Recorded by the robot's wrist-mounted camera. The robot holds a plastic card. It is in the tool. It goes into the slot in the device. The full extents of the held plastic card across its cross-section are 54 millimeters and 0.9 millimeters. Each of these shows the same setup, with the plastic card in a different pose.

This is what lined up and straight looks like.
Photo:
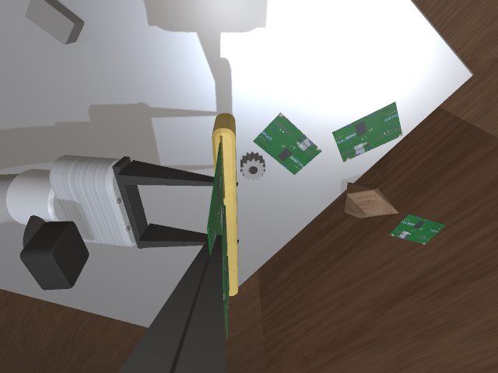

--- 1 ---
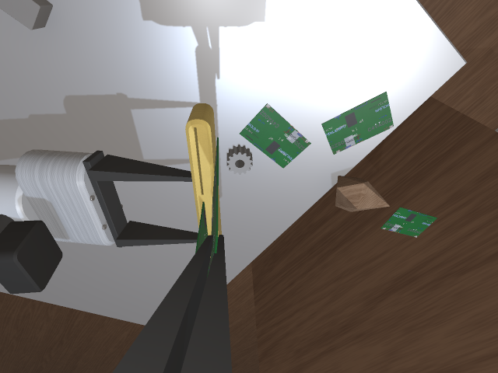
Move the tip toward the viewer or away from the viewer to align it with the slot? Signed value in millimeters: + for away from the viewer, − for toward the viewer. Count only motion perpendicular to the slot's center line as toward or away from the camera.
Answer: -2
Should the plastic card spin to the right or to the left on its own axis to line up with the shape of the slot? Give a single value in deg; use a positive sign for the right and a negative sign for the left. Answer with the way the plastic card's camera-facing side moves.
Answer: -7
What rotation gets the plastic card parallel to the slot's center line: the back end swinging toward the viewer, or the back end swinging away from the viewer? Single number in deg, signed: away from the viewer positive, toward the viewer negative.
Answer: -3
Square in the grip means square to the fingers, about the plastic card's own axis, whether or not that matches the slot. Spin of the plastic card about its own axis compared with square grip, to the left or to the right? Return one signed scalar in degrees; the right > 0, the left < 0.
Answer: +7
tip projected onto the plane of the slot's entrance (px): [215, 169]
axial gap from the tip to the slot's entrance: 3 mm
